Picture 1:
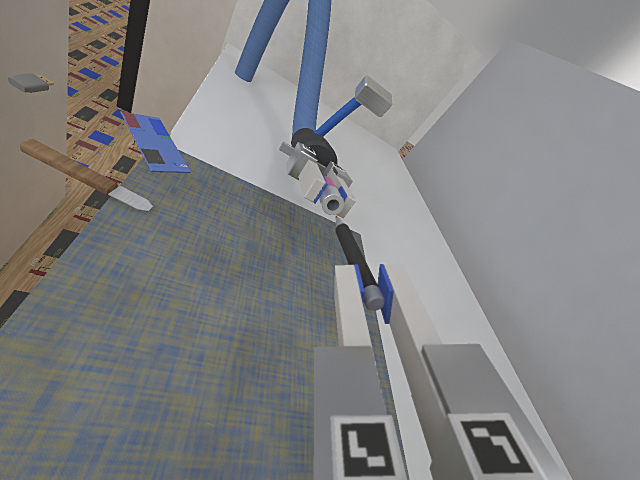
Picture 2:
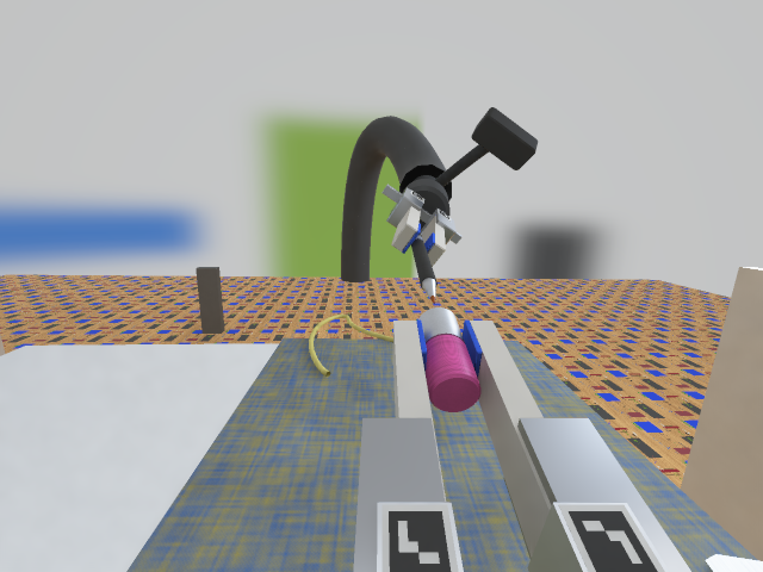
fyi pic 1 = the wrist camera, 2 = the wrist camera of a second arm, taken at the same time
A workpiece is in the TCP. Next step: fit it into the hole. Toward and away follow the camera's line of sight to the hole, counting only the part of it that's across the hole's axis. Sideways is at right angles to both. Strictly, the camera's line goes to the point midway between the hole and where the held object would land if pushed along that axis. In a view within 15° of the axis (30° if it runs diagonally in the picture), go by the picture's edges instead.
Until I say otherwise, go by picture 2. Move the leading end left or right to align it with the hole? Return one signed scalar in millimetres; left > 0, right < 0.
1.5

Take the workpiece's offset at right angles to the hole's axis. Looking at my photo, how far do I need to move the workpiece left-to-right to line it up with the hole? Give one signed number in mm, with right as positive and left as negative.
-1.5 mm

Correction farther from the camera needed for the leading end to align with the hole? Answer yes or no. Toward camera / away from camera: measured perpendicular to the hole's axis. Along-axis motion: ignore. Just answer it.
No

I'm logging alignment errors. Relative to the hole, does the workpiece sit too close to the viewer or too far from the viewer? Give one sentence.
It sits too far from the viewer.

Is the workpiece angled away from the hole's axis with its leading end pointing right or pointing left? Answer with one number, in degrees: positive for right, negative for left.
0

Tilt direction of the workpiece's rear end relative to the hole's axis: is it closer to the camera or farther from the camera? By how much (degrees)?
0°

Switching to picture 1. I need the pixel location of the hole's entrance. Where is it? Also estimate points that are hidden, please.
x=333, y=205

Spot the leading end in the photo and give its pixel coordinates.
x=336, y=216

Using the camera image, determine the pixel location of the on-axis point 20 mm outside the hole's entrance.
x=337, y=215

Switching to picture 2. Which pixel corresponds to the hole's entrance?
x=436, y=323

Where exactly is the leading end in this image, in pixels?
x=434, y=302

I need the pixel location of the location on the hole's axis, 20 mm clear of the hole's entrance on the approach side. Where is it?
x=431, y=303

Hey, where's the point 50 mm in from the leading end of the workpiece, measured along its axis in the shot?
x=423, y=266

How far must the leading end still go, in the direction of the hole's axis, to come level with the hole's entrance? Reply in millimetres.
22.0 mm

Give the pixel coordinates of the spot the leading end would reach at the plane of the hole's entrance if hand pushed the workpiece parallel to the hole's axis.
x=440, y=325

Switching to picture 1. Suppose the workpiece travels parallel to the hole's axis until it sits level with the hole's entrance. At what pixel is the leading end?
x=331, y=204
